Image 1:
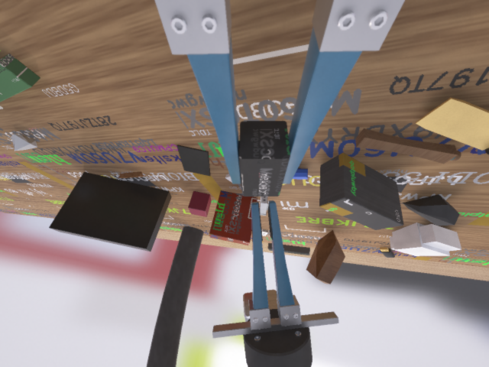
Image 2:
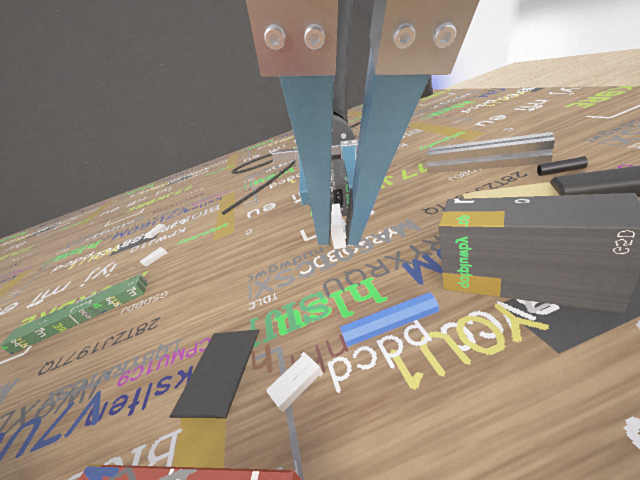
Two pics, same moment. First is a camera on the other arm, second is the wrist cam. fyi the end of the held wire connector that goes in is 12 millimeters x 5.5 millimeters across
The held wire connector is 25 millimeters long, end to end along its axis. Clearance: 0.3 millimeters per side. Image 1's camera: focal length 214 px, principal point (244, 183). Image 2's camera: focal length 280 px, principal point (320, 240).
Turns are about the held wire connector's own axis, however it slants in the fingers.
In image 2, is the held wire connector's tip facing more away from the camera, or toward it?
Away
